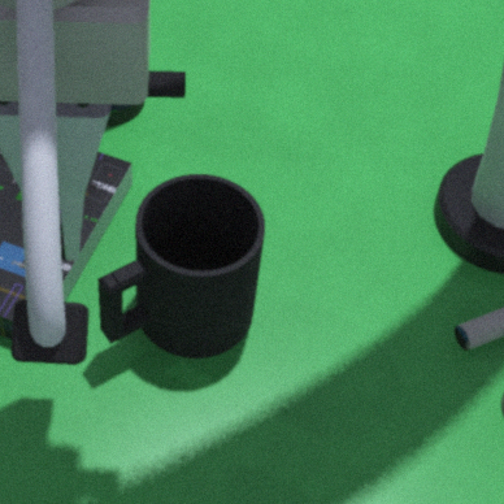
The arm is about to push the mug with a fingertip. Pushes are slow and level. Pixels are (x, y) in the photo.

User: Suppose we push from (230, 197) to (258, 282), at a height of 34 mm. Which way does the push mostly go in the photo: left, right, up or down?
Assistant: down

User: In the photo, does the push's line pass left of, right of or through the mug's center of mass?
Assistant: Right of it

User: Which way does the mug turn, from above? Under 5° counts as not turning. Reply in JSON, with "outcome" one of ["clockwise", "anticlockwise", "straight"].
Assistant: {"outcome": "clockwise"}
